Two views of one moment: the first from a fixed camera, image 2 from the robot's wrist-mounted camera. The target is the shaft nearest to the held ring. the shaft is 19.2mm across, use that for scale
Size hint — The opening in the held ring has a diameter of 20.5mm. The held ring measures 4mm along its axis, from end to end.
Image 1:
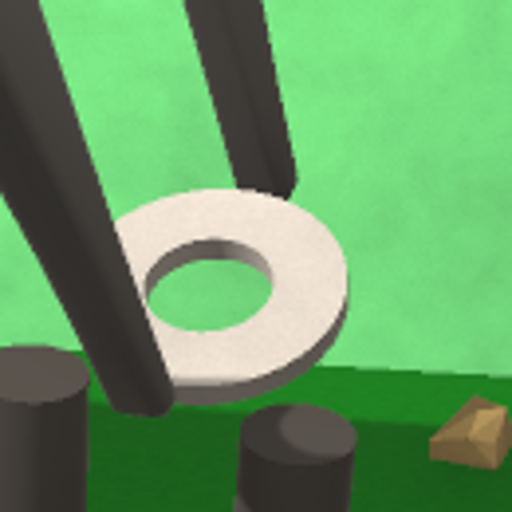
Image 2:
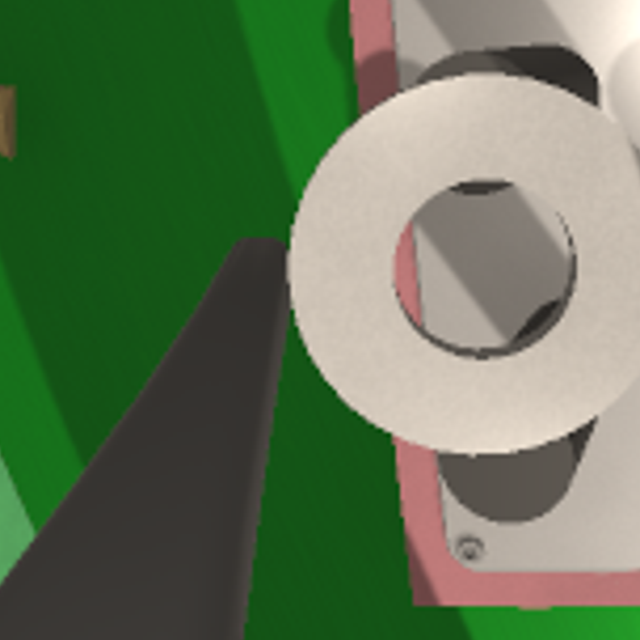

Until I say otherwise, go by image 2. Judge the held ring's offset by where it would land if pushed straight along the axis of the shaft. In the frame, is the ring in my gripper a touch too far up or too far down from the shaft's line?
down
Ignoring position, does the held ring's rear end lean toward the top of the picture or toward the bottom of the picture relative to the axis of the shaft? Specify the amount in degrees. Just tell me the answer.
1° down
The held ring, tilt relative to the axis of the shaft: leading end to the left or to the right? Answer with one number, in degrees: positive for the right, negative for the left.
-18
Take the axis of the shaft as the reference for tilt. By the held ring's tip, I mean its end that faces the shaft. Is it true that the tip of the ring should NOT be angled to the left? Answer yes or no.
yes
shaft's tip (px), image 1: (298, 433)
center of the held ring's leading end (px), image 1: (211, 304)
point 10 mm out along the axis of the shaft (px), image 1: (302, 380)
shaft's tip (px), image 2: (473, 123)
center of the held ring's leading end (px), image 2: (482, 262)
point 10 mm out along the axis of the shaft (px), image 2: (455, 129)
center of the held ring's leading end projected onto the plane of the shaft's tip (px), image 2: (519, 229)
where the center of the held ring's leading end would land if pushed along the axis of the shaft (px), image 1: (204, 429)
